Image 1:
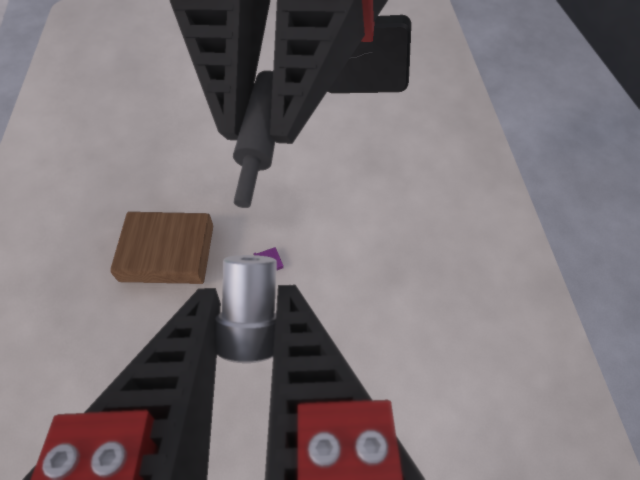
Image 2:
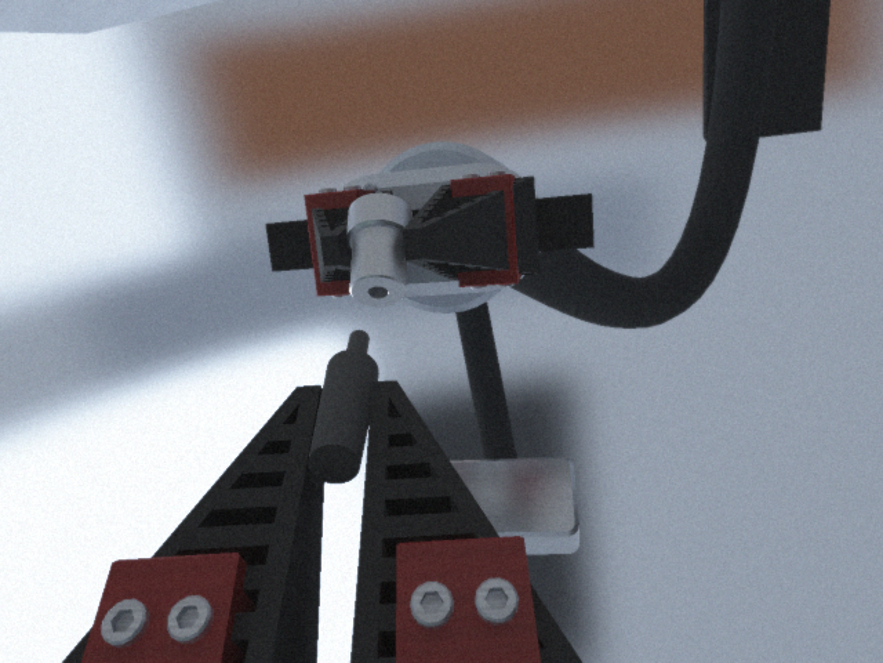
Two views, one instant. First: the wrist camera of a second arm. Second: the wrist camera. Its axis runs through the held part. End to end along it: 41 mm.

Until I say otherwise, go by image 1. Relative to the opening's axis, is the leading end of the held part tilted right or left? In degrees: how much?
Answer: Left, 10°
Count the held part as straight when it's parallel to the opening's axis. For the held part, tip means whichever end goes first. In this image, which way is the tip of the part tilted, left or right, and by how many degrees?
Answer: Left, 10 degrees
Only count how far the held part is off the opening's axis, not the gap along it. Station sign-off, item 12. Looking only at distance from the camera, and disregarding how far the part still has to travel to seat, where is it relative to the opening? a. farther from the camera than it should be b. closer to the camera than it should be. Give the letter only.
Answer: a
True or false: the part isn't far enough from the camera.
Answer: False
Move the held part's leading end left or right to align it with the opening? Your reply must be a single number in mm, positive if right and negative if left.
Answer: 2.5
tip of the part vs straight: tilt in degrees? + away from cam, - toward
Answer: -29°
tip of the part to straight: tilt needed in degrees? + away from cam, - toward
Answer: +29°
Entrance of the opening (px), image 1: (250, 259)
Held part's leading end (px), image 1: (241, 204)
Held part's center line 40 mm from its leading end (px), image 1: (270, 82)
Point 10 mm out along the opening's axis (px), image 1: (251, 219)
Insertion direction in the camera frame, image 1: [-0.05, 0.99, 0.11]
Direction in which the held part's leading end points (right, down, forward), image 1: [-0.13, 0.91, -0.40]
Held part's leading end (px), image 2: (359, 338)
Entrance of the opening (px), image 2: (378, 292)
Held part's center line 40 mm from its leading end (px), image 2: (334, 462)
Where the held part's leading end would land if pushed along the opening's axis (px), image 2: (361, 287)
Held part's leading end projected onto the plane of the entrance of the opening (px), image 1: (240, 256)
